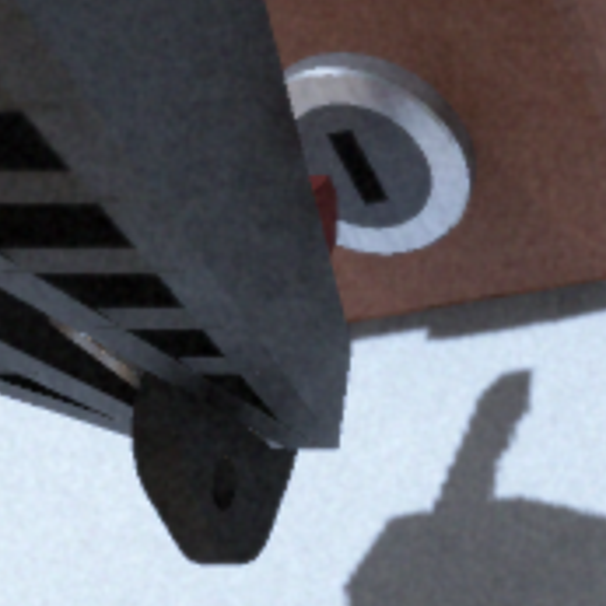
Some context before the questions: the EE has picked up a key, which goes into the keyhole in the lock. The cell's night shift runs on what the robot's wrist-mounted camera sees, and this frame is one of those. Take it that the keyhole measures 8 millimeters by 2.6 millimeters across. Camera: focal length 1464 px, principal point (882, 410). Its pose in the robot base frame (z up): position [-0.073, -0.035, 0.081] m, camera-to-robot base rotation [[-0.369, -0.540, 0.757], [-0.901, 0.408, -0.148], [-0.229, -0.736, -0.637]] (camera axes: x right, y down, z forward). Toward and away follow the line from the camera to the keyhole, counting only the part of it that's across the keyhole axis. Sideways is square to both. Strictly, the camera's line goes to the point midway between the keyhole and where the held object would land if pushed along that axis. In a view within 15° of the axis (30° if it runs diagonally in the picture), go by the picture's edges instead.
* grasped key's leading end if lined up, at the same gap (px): (331, 214)
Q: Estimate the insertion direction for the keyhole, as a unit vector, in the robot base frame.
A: [0.91, -0.42, 0.00]
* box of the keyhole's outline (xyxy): [325, 128, 390, 205]
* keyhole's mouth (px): (358, 168)
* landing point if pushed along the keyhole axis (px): (348, 138)
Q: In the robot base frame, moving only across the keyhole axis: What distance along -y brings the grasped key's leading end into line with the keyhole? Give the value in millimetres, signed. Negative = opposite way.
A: 0
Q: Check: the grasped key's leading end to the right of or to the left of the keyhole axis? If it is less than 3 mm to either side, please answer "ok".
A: ok
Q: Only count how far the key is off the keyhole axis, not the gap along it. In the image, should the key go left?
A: No
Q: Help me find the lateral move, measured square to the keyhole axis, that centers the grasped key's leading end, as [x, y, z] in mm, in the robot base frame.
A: [0.2, 0.5, -3.1]
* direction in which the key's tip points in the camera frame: [0.00, -0.75, 0.67]
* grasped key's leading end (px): (320, 184)
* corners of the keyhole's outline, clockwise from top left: (325, 133), (351, 128), (390, 200), (365, 205)
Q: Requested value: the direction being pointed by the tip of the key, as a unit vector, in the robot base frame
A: [0.91, -0.40, 0.12]
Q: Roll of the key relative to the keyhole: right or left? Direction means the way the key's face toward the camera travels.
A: right
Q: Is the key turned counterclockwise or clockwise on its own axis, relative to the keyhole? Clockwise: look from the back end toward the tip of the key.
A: clockwise
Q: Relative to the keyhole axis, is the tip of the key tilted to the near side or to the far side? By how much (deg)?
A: 4° to the near side
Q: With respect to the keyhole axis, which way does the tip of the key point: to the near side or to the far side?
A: near side
